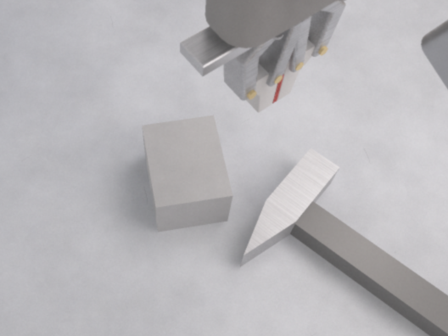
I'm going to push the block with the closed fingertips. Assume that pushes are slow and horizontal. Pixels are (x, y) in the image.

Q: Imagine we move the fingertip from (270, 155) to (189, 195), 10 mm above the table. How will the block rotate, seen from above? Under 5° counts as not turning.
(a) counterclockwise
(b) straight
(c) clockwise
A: c
